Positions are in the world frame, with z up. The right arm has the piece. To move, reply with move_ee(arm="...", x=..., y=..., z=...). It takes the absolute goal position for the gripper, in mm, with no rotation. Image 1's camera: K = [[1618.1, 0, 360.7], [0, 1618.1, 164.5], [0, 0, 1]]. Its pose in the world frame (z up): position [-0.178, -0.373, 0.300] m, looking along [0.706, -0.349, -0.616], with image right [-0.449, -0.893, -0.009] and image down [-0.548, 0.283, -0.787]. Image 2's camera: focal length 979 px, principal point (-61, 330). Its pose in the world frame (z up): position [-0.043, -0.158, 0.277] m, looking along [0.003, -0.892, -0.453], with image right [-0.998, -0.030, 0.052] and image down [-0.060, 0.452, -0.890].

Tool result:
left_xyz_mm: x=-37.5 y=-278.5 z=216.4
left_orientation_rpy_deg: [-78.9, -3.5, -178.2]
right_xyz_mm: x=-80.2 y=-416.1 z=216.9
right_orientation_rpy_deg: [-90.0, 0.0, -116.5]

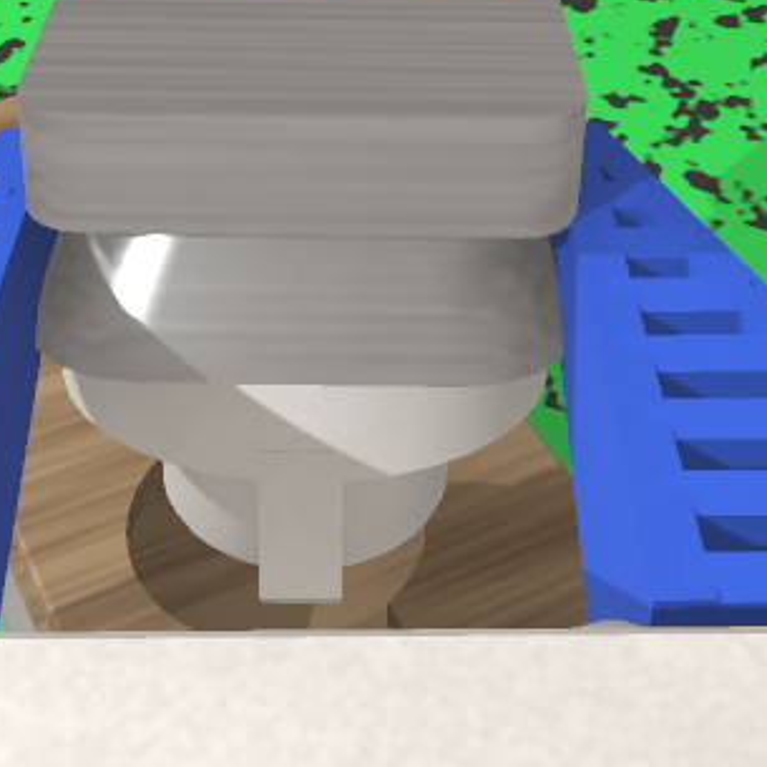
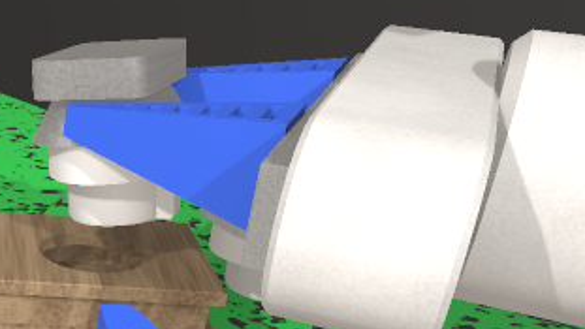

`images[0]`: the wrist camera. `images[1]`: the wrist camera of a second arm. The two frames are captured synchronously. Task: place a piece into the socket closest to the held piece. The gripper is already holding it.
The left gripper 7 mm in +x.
move_ee(arm="left", x=-30.5, y=-278.5, z=216.4)

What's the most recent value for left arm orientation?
[-78.9, -3.5, -178.2]
